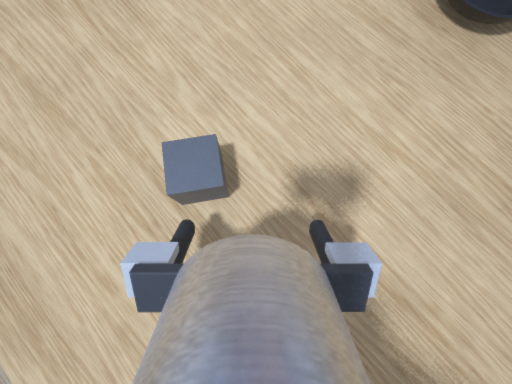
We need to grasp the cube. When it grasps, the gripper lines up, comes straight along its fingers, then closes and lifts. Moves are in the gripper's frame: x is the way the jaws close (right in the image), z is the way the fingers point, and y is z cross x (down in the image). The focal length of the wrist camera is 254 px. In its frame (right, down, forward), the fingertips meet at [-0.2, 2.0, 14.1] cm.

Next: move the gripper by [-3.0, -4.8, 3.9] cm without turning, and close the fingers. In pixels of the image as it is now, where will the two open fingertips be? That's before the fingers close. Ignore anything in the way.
[154, 128] and [255, 129]

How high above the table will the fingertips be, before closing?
3.2 cm

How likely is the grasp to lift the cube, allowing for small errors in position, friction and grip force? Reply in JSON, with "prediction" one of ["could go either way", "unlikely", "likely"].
{"prediction": "unlikely"}

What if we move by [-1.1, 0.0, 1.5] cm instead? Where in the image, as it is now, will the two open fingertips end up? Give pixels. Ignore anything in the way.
[181, 215] and [285, 215]

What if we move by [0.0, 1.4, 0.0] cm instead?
[197, 248] and [306, 248]

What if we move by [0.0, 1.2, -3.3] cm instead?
[181, 287] and [321, 287]
